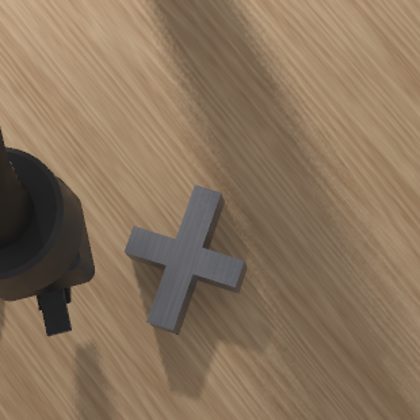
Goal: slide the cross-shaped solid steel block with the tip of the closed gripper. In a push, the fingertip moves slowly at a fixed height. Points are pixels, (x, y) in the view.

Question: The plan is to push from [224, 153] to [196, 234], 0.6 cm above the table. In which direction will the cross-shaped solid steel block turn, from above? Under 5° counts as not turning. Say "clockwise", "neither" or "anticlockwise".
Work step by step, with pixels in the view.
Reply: In the view, it goes mostly down.
The center of mass is at [186, 260].
The push's line passes through the center of mass.
Pushing down, through the center of mass, slides it with almost no turn.
Answer: neither
